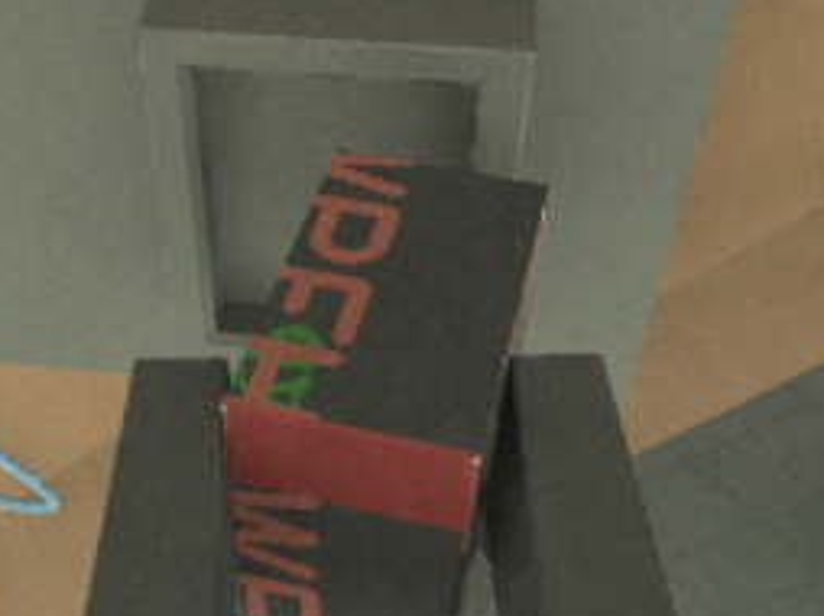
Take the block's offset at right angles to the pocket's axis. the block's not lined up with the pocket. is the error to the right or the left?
to the right

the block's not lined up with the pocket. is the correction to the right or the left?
to the left

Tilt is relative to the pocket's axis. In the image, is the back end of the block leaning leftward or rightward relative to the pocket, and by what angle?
Leftward, 9.5°

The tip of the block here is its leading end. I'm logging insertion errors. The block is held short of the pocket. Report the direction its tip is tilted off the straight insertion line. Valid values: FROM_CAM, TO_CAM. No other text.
FROM_CAM

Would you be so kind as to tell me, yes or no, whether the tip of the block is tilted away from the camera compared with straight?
Yes
